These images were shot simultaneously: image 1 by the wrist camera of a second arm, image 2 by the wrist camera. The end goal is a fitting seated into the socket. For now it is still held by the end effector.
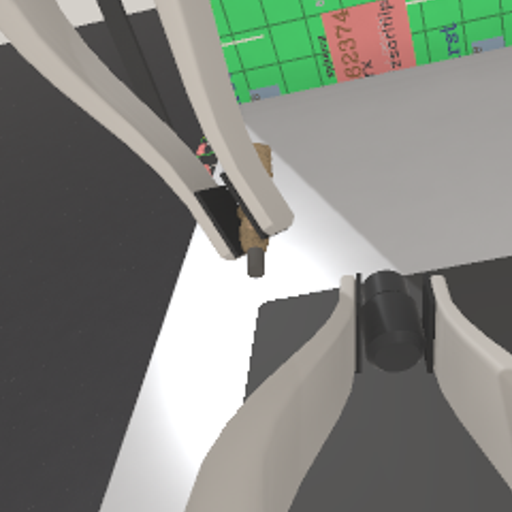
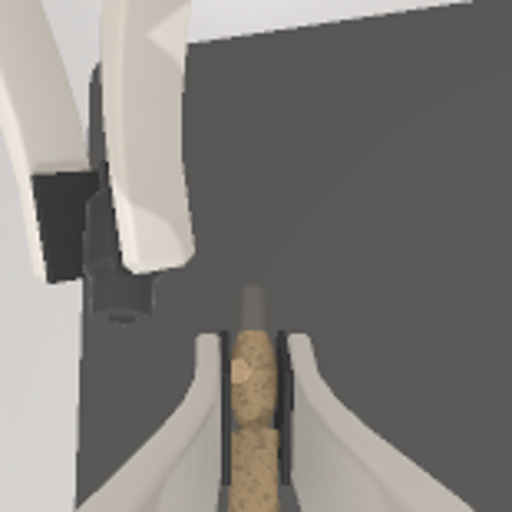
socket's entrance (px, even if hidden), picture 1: [384, 286]
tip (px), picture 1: [255, 272]
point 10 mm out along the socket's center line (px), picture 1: [379, 260]
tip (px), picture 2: [252, 290]
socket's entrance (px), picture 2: [121, 319]
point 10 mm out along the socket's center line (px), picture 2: [119, 372]
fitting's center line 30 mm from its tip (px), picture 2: [253, 473]
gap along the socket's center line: 2.6 mm
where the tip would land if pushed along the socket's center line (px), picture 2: [252, 275]
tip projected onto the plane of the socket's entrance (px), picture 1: [256, 279]

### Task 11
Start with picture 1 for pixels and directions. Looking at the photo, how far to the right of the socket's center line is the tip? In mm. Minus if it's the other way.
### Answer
-31.9

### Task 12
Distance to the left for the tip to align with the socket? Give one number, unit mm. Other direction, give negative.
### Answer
-31.9

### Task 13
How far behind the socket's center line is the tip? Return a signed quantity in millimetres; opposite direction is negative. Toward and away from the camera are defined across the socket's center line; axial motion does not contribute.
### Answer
-7.0

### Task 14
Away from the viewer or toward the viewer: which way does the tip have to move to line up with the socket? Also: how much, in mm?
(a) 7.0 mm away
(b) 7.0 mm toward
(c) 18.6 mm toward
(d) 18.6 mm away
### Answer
a
